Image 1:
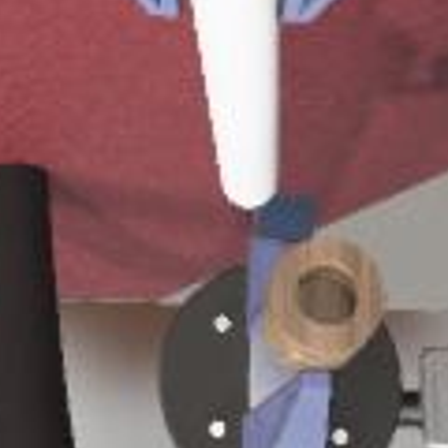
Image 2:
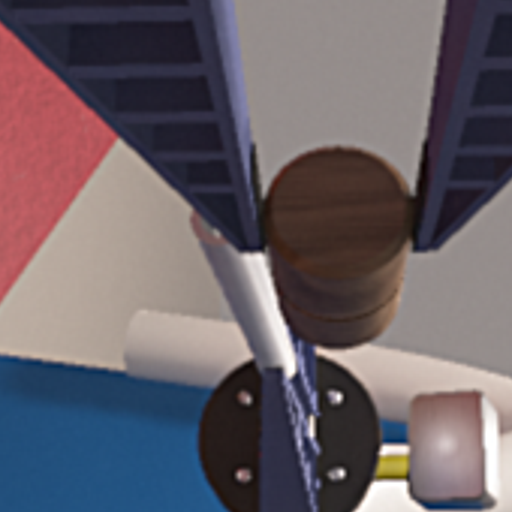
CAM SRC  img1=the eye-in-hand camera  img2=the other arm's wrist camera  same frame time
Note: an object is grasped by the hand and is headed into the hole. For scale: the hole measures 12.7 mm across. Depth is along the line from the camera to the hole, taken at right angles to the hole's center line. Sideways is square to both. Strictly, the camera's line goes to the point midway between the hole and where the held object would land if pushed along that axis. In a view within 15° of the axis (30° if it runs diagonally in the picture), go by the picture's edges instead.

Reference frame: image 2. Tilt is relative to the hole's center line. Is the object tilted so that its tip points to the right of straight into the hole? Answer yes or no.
no

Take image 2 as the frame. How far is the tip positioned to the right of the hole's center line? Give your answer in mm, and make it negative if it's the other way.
-21.6

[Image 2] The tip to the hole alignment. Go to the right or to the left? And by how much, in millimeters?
21.6 mm right

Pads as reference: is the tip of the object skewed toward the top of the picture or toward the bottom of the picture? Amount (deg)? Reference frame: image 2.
4° down

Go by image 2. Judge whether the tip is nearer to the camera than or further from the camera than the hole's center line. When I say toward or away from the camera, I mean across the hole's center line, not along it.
Further

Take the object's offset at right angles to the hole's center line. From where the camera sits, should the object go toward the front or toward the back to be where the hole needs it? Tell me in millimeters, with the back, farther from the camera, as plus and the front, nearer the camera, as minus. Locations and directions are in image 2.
-20.3 mm

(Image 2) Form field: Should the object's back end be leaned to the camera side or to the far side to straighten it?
The back end should be leaned 4° to the camera side.

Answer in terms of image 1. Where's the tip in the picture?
(249, 180)

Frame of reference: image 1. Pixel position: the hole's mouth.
(327, 293)

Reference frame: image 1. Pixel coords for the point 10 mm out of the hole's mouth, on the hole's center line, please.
(333, 283)

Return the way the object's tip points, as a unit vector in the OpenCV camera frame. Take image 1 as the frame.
[0.12, 0.35, 0.93]

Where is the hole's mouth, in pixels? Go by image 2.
(337, 291)

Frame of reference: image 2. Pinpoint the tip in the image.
(219, 218)

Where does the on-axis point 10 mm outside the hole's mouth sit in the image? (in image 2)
(337, 311)

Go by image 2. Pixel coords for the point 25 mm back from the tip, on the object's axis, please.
(236, 262)

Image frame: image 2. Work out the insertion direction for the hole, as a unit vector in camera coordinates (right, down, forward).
[-0.03, -0.37, -0.93]

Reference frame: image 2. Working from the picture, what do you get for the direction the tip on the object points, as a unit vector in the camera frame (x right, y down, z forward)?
[-0.07, -0.30, -0.95]

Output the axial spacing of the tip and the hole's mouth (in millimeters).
1.1

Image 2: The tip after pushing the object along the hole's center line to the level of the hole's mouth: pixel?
(218, 215)

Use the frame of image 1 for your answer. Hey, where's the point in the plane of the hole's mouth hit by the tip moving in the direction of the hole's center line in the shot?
(249, 181)

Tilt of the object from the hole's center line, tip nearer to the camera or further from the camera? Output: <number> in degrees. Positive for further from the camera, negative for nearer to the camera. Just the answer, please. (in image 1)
3

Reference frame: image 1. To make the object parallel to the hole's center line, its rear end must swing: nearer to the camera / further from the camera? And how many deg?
3° further
